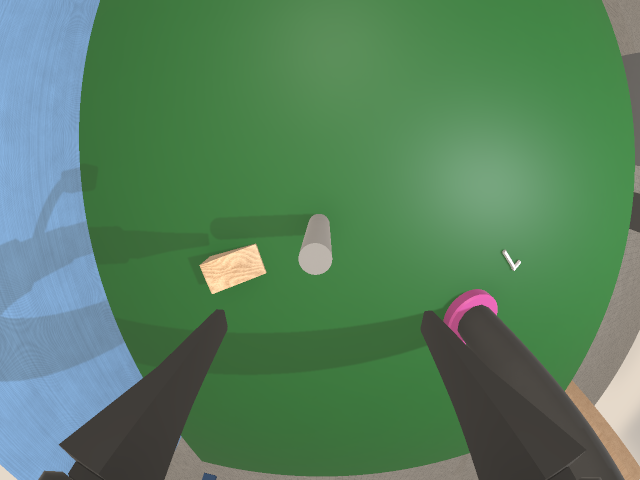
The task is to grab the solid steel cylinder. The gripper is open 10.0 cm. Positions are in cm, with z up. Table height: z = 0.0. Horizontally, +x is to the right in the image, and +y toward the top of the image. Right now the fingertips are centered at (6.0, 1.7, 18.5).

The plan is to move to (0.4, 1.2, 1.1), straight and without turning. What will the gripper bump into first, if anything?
The solid steel cylinder
